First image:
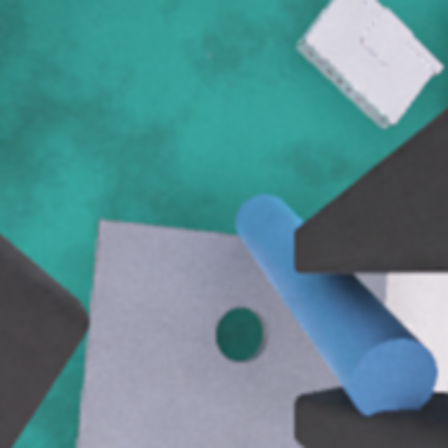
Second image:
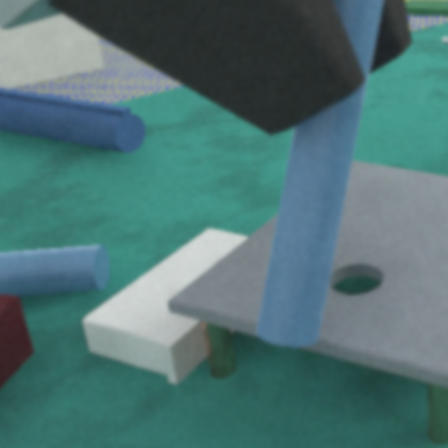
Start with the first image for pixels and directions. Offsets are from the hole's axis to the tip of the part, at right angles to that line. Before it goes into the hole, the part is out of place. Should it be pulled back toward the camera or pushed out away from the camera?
Pulled back
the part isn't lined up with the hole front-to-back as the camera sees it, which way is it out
back, away from the camera
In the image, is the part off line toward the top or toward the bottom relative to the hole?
Toward the top
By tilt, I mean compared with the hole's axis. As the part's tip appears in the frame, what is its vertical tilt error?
Tip tilted up
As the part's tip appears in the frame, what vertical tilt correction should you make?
Tip tilted down
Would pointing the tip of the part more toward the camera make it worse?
No
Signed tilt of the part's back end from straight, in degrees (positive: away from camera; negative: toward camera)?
-6.0°
